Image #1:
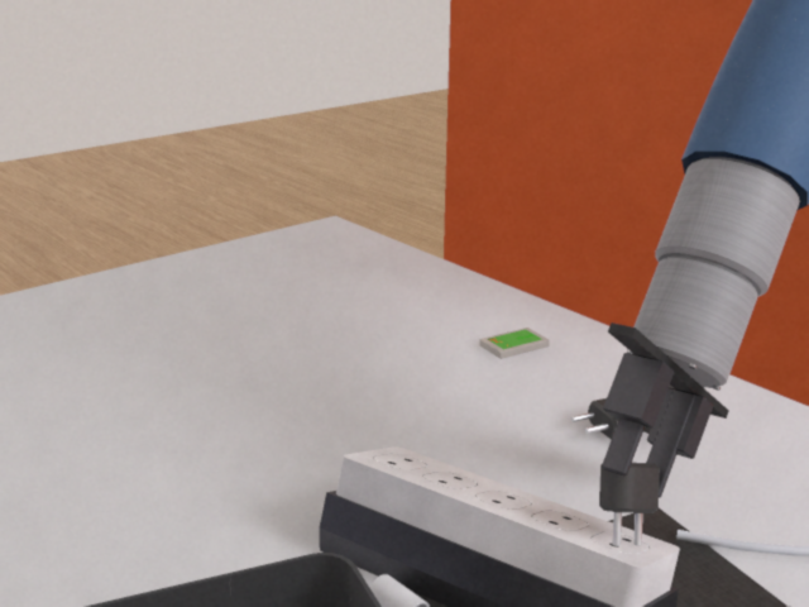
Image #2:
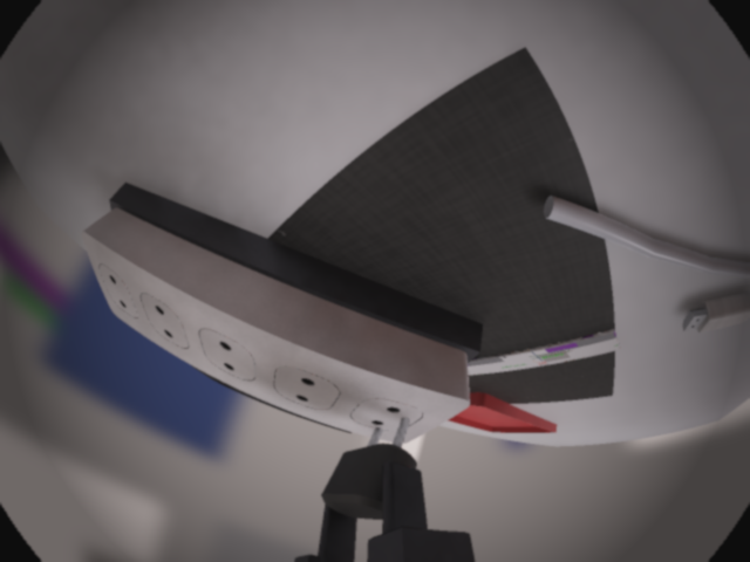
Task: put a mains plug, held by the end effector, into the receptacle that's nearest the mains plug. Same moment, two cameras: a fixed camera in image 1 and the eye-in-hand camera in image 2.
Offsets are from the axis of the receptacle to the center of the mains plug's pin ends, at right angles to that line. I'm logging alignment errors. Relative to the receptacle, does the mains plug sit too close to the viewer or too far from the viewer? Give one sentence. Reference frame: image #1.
It sits too close to the viewer.
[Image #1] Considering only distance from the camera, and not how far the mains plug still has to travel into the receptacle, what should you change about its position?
Move it farther from the camera
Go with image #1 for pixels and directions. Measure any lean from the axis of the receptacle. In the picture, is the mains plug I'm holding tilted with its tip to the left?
No
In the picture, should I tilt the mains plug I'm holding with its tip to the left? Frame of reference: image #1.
Yes
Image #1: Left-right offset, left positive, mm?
-3.9 mm
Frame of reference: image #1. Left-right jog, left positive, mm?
3.9 mm
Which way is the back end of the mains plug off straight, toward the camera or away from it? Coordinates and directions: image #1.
Away from the camera, by 11°.
